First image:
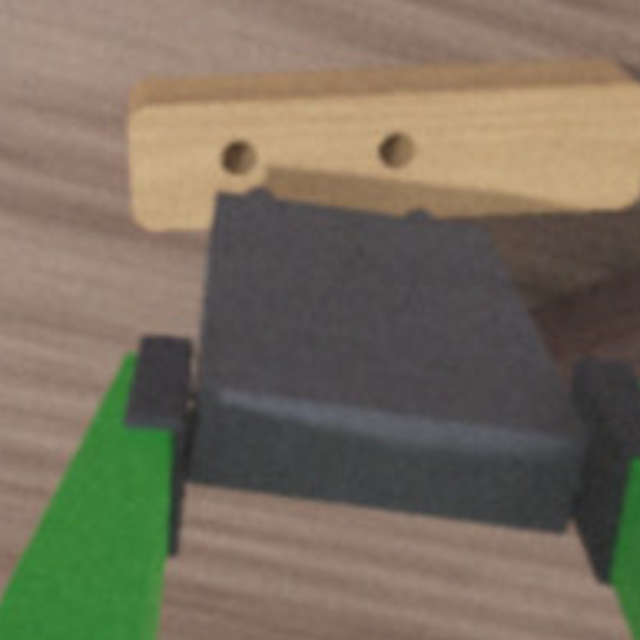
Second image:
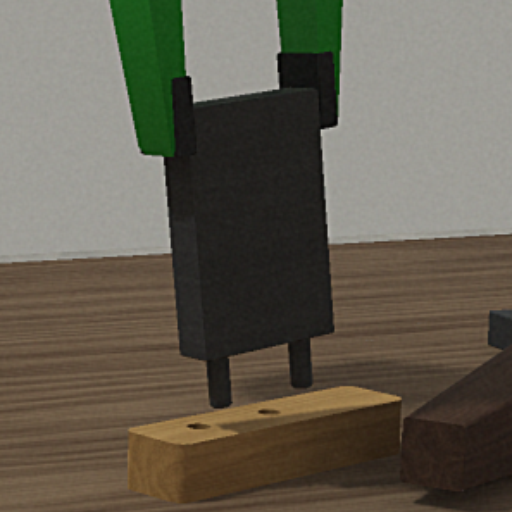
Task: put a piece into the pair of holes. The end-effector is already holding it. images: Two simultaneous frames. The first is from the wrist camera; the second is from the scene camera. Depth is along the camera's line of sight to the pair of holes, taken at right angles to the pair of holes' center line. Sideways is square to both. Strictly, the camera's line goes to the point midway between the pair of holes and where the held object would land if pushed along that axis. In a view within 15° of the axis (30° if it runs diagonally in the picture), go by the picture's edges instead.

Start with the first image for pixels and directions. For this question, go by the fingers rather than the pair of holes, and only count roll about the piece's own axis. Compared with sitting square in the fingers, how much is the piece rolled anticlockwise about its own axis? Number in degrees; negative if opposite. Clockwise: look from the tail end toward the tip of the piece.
-5

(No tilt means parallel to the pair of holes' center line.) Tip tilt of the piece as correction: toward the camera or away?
As correction, the tip should be tilted 5° toward the camera.

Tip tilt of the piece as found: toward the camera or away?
As found, the tip is tilted 5° away from the camera.

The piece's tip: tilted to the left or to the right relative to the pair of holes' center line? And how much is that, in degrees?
3 degrees right

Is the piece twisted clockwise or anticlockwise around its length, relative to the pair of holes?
clockwise

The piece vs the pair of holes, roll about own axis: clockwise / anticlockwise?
clockwise

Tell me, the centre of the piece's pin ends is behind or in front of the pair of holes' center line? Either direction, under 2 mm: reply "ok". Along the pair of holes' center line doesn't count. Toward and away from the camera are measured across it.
behind

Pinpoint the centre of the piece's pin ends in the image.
[337, 212]

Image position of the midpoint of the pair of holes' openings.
[317, 154]

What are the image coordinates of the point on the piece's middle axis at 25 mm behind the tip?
[349, 277]

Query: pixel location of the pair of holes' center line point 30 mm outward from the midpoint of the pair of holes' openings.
[347, 237]

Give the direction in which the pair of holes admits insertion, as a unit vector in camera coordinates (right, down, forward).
[-0.03, -0.42, 0.91]

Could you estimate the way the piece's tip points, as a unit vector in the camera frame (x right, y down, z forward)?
[0.05, -0.36, 0.93]

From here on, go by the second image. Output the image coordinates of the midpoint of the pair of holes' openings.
[234, 419]

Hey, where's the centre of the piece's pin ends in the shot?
[262, 396]

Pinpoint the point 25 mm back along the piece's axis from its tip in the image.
[254, 293]

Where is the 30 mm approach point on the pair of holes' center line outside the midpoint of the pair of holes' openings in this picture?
[237, 296]

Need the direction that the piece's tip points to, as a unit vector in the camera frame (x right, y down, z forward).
[0.09, 0.97, 0.22]

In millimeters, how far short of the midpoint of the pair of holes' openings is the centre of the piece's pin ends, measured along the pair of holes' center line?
6 mm

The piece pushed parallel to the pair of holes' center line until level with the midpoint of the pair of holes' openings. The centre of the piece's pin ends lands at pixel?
[261, 423]

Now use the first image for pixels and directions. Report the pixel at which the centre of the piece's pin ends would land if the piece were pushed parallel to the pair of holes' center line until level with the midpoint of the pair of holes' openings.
[331, 195]

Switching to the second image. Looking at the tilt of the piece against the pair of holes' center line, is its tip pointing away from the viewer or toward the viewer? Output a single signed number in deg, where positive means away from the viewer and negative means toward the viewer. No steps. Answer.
1
